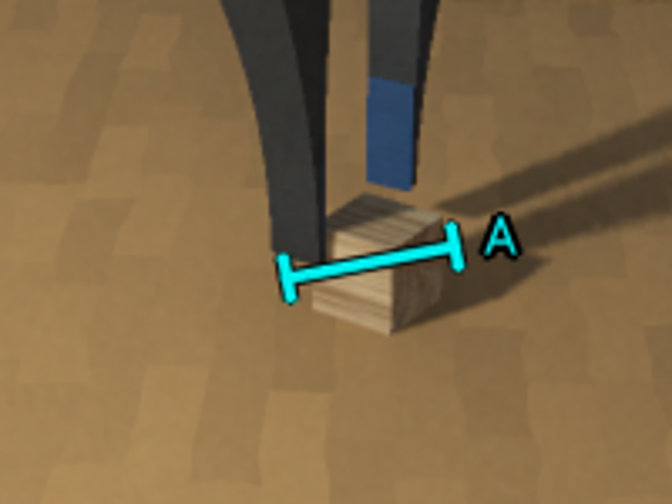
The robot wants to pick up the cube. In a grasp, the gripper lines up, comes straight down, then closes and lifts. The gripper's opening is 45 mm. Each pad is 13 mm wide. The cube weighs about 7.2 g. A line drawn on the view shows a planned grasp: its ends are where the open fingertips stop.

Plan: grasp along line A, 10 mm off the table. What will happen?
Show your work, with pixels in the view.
Open fingertips: (286, 278) and (454, 246)
Way in: clear.
The fingers overlap it by 13 mm from their tips.
Width at the pads: 30 mm
Once gripped, the pads press on it about 5° from head-on.
Weight: about 7.2 g
Center of mass: (377, 262), 4 mm horizontally from the middle of where it's gripped
The pads can hold that.
Answer: It's held firmly, and lifts cleanly.
